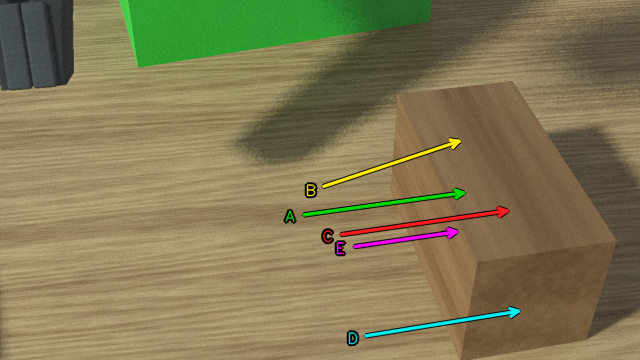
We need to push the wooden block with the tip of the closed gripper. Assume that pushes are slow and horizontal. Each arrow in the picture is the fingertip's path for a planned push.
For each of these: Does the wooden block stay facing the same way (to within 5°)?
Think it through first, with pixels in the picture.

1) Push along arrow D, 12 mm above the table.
Center of mass: [487, 212]
Path: [366, 335] to [518, 311]
Looking along the push, its line passes 33 mm right of the center of mass.
Pushing on the right turns it counterclockwise.
Answer: No
